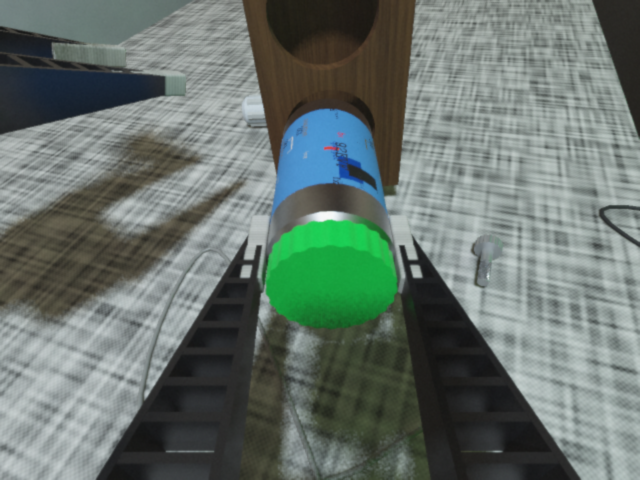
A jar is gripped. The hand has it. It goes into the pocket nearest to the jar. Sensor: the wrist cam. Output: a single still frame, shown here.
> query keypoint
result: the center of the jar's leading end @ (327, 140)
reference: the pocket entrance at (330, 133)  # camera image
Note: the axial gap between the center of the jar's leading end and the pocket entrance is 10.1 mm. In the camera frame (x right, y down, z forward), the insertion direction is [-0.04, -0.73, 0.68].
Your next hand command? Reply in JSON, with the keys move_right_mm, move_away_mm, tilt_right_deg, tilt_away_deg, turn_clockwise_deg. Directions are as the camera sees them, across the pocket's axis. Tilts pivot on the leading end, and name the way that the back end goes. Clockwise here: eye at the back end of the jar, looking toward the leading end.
{"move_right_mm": 2.0, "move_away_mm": 2.4, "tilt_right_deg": 2, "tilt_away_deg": 3, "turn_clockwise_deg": 0}
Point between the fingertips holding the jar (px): (329, 223)
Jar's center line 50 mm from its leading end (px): (328, 197)
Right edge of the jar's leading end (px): (367, 136)
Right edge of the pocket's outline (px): (375, 127)
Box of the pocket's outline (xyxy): [285, 89, 374, 169]
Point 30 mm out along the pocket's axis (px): (333, 165)
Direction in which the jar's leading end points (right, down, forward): [0.00, -0.69, 0.72]
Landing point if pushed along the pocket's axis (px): (326, 129)
